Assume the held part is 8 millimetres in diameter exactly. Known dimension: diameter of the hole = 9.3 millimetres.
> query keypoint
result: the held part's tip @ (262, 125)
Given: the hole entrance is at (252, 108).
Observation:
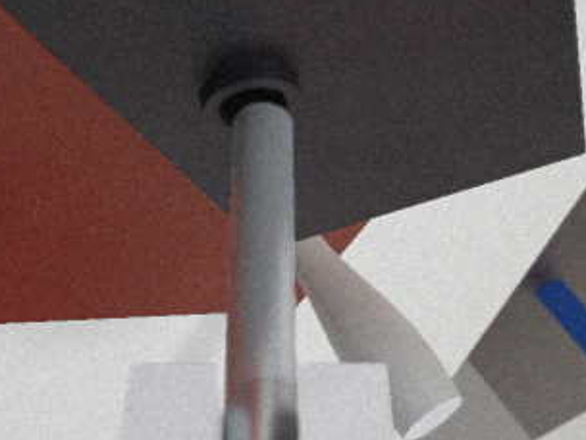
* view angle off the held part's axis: 42°
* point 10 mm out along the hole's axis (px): (265, 175)
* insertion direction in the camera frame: [-0.17, -0.94, 0.30]
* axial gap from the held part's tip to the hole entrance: 1.5 mm
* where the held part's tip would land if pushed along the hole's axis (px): (261, 116)
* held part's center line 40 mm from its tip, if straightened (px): (317, 410)
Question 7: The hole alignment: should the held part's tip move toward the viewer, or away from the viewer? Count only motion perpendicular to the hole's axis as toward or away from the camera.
toward
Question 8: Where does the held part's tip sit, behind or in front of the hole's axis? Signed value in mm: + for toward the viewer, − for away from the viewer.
-2.3
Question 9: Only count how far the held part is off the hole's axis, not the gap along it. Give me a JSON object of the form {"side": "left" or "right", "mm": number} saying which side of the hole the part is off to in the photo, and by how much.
{"side": "right", "mm": 0.9}
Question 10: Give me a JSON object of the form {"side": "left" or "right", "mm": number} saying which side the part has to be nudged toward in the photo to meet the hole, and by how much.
{"side": "left", "mm": 0.9}
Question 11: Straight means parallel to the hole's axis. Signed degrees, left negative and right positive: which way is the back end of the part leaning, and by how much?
-8°
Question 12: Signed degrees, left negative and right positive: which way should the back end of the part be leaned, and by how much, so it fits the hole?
+8°
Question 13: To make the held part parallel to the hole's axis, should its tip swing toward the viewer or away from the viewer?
toward
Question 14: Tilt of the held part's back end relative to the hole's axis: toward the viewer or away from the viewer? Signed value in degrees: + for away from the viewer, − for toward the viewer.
-18
